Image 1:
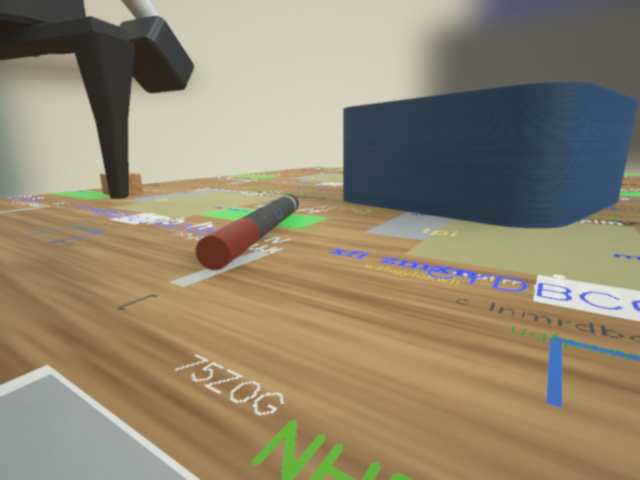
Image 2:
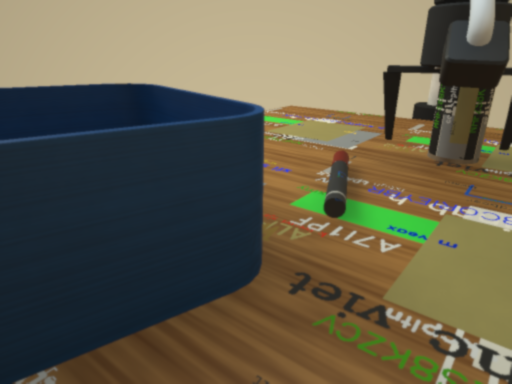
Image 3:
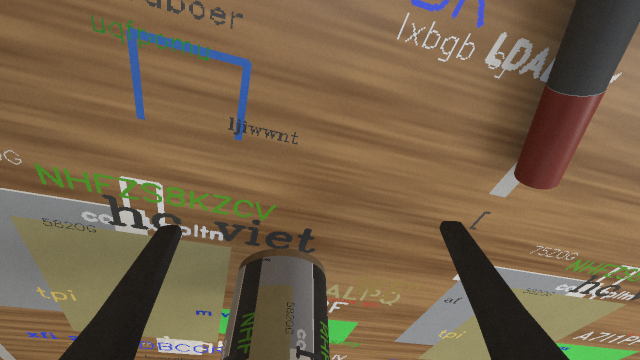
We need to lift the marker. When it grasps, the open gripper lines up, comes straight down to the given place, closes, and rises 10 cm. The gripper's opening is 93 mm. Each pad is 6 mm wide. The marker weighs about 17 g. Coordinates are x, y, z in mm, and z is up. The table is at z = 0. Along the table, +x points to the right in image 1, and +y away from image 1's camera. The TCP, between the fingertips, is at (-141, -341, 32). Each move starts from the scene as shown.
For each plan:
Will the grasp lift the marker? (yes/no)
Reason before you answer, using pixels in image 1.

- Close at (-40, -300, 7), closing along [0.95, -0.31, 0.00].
Open fingertips: (197, 219) and (331, 226)
Their height above the table: 7 mm
Way in: clear.
The fingers overlap it by 9 mm from their tips.
Width at the pads: 15 mm
Once gripped, the pads press on it about 10° from head-on.
Weight: about 17 g
Center of mass: (262, 221), 1 mm horizontally from the middle of where it's gripped
The pads can hold that.
Answer: yes

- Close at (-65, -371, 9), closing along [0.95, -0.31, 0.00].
Open fingertips: (95, 247) and (274, 264)
Their height above the table: 9 mm
Way in: clear.
Between the pads: nothing. They close 4 mm to the side of it.
Answer: no
